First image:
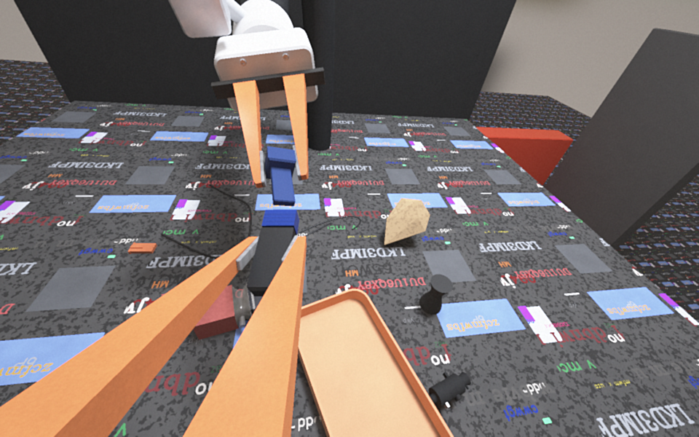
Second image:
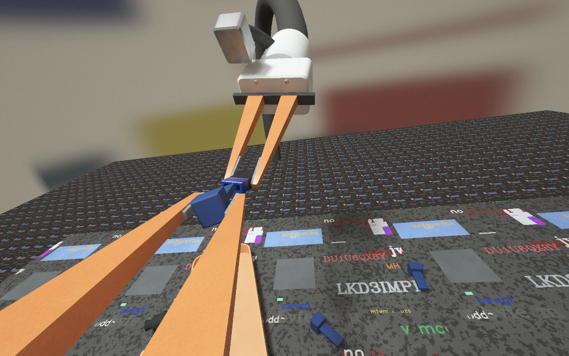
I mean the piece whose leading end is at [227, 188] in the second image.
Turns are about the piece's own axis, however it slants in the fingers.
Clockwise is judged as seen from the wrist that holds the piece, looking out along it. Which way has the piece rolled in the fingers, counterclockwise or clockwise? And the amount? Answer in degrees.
22° counterclockwise

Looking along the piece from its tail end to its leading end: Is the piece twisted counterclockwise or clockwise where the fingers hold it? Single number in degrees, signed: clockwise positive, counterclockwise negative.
-22

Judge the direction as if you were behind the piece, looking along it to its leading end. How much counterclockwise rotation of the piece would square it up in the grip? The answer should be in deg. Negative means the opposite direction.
-22

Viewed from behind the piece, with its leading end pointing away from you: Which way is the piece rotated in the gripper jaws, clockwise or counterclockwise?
Counterclockwise
